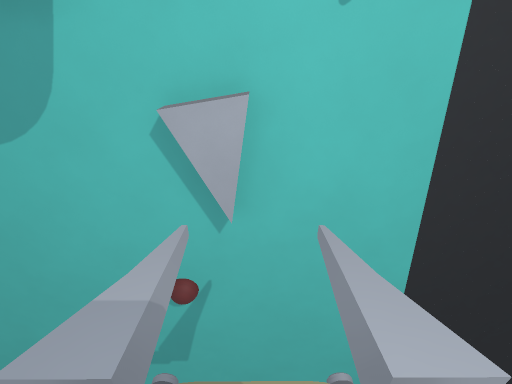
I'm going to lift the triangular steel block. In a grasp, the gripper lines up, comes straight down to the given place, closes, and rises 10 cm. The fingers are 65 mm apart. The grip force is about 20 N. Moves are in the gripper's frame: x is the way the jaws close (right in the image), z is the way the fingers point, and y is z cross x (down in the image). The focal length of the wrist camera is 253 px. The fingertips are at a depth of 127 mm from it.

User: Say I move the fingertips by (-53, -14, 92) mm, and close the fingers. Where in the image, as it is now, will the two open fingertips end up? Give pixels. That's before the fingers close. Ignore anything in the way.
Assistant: (145, 145) and (227, 145)

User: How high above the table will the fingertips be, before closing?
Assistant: 4 mm

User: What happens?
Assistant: A finger hits the triangular steel block on the way in.

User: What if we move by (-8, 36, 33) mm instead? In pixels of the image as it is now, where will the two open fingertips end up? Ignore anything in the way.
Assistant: (194, 244) and (289, 244)

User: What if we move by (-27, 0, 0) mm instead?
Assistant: (134, 230) and (264, 230)
